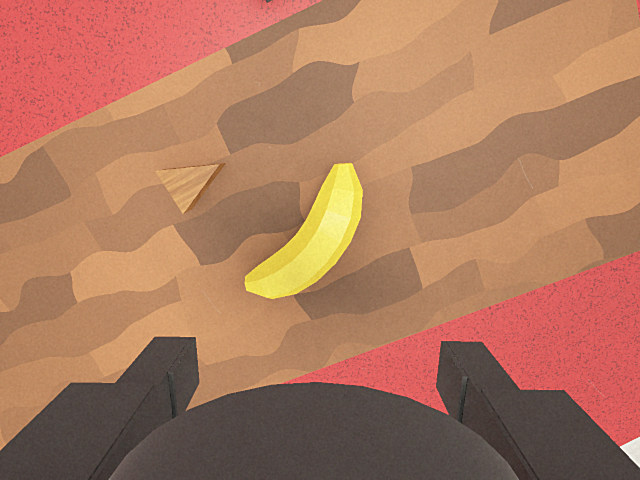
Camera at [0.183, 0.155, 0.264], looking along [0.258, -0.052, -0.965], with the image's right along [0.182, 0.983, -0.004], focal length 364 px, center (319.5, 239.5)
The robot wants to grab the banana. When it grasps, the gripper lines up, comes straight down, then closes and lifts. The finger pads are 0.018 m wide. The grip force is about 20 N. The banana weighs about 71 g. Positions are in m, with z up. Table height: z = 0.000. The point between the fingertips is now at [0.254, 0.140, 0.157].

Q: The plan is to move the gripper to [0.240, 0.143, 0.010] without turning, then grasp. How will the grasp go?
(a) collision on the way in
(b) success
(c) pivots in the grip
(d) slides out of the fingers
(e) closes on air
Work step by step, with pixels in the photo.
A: Open fingertips: [262, 224] and [375, 225]
Their height above the table: 0.010 m
Way in: clear.
The fingers overlap it by 0.021 m from their tips.
Width at the pads: 0.045 m
Once gripped, the pads press on it about 5° from head-on.
Weight: about 71 g
Center of mass: [311, 244], 0.017 m horizontally from the middle of where it's gripped
The pads can hold that.
Answer: b

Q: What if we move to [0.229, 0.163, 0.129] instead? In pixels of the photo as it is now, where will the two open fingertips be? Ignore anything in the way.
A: [260, 255] and [467, 258]

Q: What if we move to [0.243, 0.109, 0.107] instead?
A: [161, 288] and [335, 291]
